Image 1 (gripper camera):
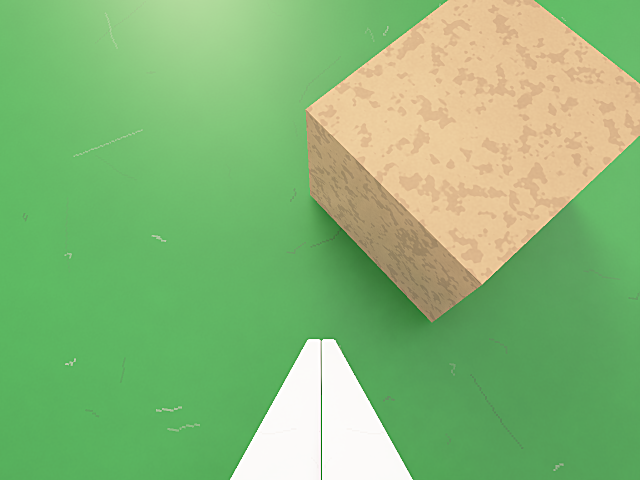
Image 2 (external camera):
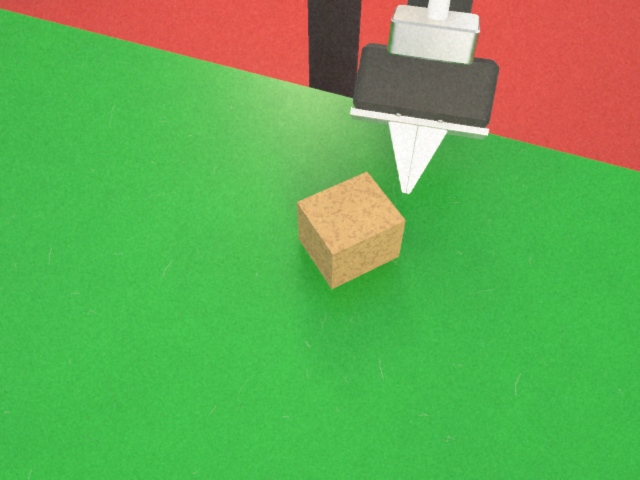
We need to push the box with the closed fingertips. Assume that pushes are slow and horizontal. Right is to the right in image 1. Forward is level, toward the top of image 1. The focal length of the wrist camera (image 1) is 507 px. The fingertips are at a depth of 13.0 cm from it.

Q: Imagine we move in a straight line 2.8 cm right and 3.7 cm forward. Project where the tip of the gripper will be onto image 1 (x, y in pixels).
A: [422, 214]

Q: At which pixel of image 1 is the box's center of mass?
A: [459, 158]

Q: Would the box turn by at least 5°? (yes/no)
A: no

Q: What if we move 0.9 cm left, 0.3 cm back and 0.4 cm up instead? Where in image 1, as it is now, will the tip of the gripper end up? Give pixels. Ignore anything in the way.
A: [282, 361]

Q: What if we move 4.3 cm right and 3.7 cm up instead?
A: [552, 329]

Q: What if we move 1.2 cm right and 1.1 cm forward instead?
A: [365, 306]
